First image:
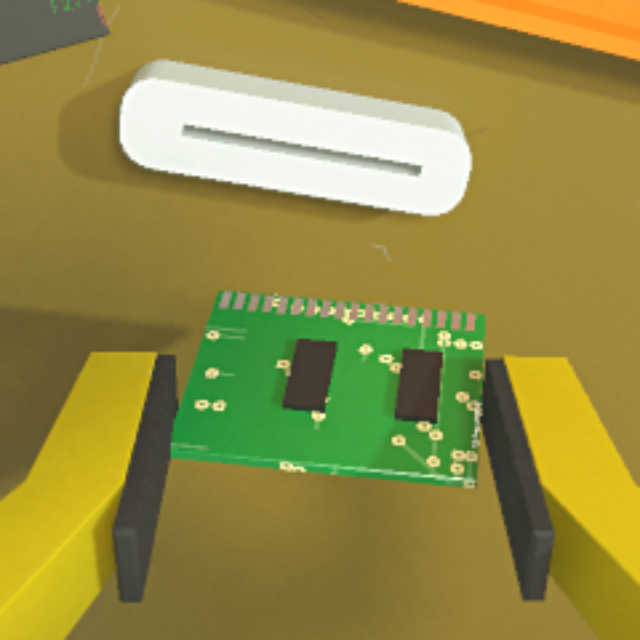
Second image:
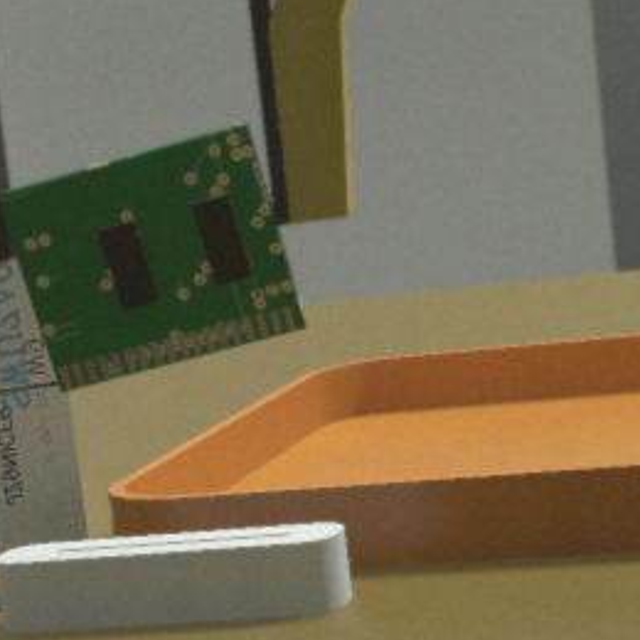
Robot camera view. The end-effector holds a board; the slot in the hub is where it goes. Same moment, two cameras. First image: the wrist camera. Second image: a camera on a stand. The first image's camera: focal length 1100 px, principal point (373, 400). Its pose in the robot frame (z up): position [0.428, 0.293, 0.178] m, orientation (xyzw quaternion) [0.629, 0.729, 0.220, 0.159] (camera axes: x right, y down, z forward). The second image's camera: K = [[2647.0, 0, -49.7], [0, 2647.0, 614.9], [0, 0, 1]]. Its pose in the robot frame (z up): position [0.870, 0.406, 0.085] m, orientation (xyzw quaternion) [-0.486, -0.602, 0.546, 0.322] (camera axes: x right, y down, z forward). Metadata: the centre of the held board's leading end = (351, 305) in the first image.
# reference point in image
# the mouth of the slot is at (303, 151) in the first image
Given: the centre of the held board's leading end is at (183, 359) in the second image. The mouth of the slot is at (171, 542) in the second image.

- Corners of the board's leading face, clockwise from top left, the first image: (219, 289), (485, 313), (484, 322), (219, 298)
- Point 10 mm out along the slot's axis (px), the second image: (163, 479)
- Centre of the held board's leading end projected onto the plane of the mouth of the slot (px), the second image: (207, 554)
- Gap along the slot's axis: 29 mm
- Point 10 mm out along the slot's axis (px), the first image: (302, 173)

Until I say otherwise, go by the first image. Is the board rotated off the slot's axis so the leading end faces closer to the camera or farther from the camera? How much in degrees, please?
12 degrees closer
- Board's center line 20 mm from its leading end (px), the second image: (143, 232)

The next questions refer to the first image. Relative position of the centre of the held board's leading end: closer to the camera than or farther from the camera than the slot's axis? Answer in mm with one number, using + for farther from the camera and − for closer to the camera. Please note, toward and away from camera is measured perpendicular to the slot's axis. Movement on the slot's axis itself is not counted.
12

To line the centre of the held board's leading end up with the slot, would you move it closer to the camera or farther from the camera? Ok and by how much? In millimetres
12 mm closer
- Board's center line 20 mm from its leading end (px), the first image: (332, 404)

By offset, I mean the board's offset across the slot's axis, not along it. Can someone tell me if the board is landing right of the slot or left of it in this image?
It's landing right of it.

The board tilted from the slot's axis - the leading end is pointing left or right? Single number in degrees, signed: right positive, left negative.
9

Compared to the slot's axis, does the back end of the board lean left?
Yes

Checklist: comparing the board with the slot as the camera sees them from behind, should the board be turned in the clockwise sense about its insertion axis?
Yes
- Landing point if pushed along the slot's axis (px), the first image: (346, 225)
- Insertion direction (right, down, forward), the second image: [0.14, 0.97, 0.20]
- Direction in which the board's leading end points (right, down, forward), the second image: [0.32, 0.88, 0.36]
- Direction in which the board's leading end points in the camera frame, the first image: [0.11, -0.69, 0.72]

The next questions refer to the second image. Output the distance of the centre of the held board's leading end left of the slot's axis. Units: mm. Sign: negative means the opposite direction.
-5

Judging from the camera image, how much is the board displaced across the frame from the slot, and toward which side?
5 mm toward the right
